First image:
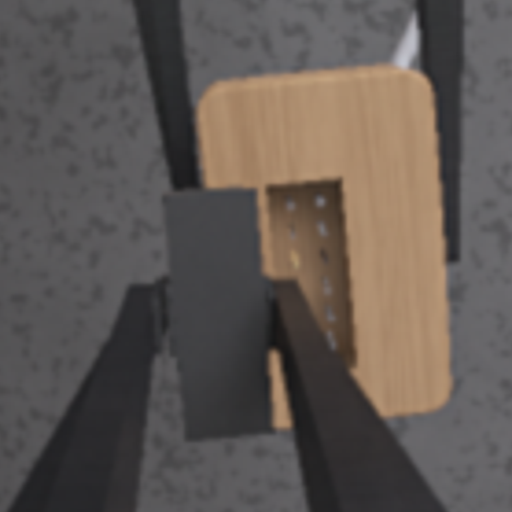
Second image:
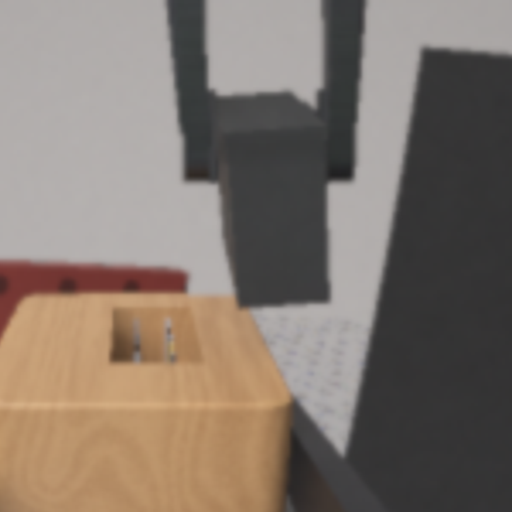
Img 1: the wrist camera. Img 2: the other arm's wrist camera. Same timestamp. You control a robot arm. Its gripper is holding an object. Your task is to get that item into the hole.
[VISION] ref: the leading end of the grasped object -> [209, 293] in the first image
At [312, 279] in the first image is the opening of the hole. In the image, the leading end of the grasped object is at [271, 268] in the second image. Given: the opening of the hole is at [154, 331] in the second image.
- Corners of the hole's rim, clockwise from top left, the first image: [265, 185], [342, 177], [357, 369], [284, 376]
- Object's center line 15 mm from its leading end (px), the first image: [215, 305]
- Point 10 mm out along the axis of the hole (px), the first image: [316, 292]
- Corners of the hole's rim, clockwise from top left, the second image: [113, 306], [190, 306], [204, 363], [108, 363]
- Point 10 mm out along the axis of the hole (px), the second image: [154, 276]
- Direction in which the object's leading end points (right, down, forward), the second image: [0.10, 0.91, 0.40]
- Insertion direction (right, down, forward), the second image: [0.00, 0.95, 0.30]
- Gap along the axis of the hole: 12 mm
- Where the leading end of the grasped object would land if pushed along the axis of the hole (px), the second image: [268, 335]
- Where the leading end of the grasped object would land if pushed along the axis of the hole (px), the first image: [210, 277]

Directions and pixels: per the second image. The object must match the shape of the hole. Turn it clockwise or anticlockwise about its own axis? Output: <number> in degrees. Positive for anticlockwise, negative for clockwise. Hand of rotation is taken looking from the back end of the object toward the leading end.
2

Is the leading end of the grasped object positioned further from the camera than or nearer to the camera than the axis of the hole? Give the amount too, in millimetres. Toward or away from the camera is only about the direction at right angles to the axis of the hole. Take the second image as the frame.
1 mm nearer

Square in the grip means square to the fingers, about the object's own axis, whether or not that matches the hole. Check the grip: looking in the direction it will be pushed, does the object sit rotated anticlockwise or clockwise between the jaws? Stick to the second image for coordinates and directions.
It sits rotated anticlockwise between the jaws.

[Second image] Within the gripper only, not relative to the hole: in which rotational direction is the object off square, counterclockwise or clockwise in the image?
Counterclockwise

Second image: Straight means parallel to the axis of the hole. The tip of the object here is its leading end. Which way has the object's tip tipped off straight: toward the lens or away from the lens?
Away from the lens, by 7°.

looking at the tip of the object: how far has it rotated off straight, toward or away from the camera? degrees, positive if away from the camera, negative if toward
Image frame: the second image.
+7°

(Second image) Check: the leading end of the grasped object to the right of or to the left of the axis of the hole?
Right

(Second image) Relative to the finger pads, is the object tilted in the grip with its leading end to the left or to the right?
Right
